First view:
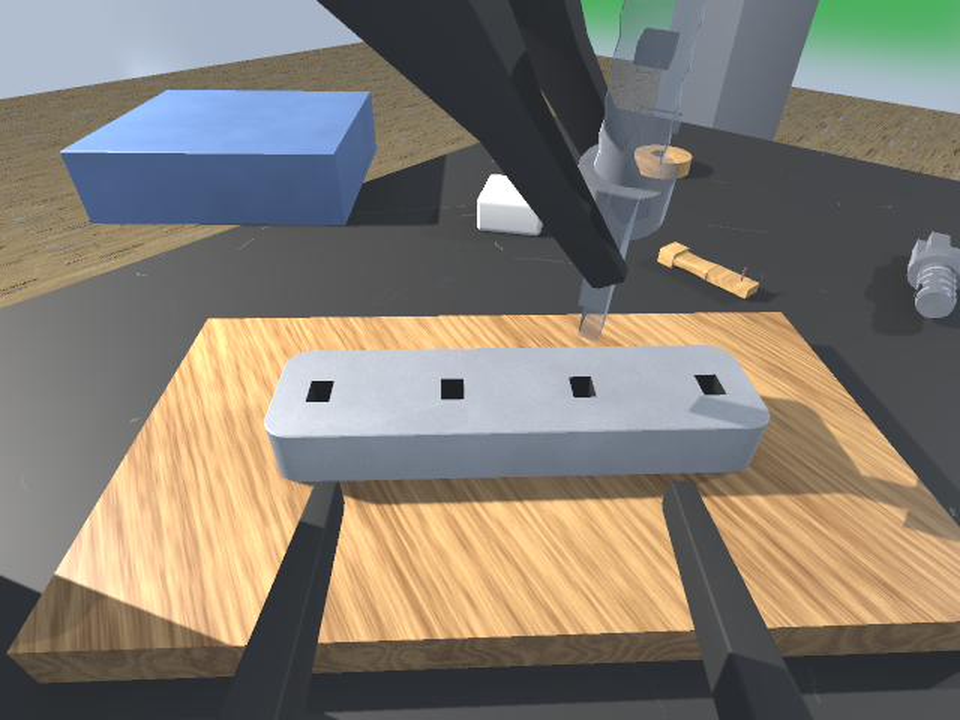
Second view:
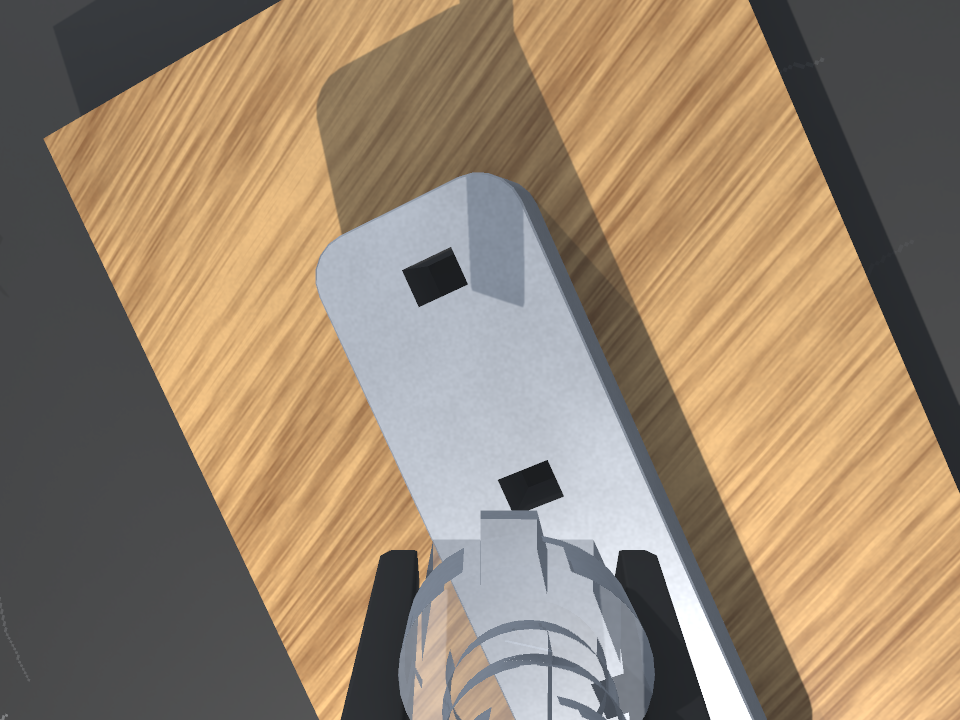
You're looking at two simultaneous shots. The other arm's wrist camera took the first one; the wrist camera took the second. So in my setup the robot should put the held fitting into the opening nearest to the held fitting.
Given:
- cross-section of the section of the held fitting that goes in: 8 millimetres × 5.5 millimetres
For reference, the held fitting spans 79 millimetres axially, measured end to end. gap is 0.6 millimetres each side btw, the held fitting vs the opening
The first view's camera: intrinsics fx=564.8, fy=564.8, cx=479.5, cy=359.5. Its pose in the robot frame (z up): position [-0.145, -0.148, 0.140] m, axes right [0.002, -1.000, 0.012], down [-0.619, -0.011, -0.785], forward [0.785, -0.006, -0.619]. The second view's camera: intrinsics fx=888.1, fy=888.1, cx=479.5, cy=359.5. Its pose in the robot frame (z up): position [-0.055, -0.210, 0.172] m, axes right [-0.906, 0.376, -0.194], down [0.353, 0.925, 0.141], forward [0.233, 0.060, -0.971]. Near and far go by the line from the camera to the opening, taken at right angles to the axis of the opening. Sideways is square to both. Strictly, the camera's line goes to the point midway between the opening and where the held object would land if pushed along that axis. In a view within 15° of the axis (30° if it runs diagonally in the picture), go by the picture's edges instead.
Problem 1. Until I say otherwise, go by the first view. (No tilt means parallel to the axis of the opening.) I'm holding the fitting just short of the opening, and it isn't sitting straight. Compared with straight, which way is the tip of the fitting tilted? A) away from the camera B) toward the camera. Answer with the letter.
A
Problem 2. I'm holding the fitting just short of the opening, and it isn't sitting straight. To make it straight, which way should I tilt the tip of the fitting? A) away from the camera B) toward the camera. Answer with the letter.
B
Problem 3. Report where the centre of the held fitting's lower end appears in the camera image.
(591, 329)
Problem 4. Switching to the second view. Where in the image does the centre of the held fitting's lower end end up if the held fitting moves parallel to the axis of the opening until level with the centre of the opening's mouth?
(528, 488)
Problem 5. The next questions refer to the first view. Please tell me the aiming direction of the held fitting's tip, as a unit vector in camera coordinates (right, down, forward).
[0.00, 0.64, 0.77]
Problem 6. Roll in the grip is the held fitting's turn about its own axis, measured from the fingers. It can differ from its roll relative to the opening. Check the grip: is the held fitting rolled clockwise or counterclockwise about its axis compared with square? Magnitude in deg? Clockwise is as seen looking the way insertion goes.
0°
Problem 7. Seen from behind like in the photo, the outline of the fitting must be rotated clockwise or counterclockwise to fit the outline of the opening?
counterclockwise
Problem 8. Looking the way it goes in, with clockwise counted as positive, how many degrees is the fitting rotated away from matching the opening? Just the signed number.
+25
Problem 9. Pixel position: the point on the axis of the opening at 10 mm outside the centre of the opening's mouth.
(586, 359)
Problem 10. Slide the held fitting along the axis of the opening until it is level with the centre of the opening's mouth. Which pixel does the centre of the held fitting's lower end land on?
(582, 385)
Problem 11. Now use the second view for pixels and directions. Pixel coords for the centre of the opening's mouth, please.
(530, 488)
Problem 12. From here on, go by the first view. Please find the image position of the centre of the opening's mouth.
(582, 386)
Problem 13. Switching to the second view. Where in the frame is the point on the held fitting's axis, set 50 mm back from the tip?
(527, 684)
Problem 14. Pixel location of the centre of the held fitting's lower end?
(508, 529)
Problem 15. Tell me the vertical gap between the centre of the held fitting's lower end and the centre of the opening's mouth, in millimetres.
20.2 mm
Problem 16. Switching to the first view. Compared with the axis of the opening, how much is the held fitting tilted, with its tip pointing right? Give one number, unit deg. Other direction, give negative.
-2
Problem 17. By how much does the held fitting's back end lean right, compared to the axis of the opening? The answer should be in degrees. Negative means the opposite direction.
+2
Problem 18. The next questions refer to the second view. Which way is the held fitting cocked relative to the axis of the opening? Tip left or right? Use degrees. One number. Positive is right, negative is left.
-8
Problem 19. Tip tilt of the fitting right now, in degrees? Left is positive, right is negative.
+8°
